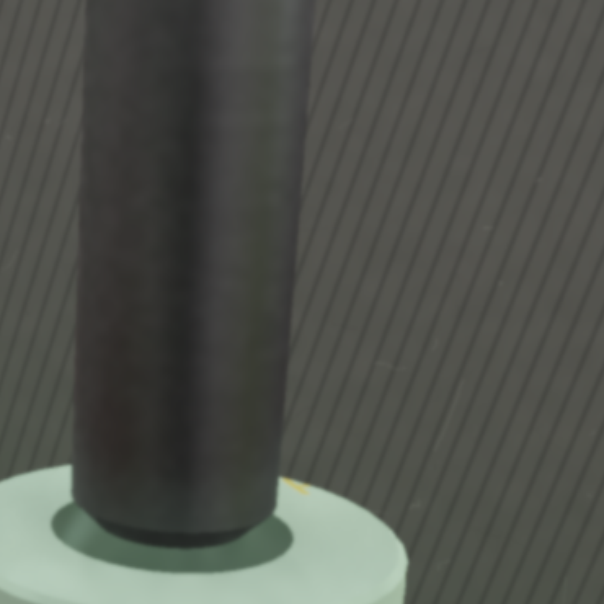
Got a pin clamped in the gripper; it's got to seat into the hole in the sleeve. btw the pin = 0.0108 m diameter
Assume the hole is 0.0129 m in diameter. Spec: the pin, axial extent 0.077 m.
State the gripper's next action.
It's lined up and straight, so push it straight in.
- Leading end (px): [171, 521]
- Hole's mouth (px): [170, 527]
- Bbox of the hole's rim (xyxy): [51, 488, 293, 573]
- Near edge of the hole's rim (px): [167, 573]
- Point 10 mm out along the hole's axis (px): [179, 346]
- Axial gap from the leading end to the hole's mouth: 0 mm
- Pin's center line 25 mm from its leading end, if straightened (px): [195, 38]
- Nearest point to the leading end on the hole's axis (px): [170, 521]
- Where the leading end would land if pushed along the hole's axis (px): [170, 527]
